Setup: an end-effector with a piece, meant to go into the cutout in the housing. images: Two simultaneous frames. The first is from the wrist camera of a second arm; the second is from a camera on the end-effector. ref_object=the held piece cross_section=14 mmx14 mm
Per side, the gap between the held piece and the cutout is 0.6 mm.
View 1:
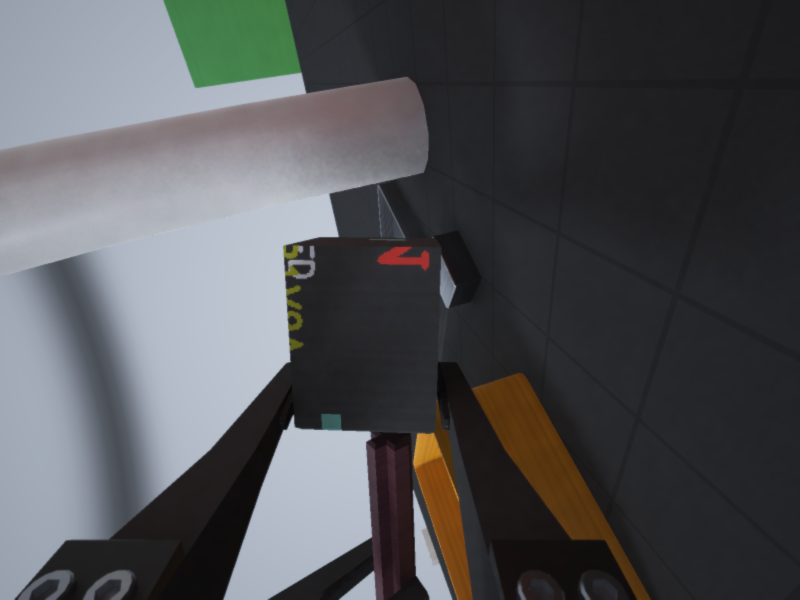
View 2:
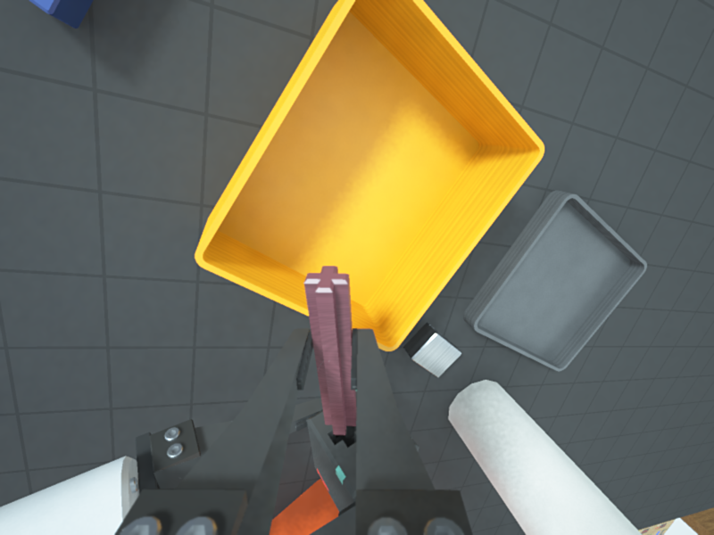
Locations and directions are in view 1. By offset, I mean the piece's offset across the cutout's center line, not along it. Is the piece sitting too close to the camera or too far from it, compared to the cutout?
Too close
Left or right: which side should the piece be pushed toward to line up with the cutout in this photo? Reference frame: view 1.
left
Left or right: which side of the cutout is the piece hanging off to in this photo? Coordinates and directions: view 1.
right
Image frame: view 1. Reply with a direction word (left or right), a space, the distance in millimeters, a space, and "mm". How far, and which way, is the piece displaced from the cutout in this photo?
right 1.3 mm
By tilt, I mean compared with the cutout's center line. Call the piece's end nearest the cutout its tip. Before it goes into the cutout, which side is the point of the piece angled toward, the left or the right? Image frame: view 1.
It's angled toward the left.
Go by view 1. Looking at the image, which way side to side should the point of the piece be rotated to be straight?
Right
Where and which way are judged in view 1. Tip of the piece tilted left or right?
Left
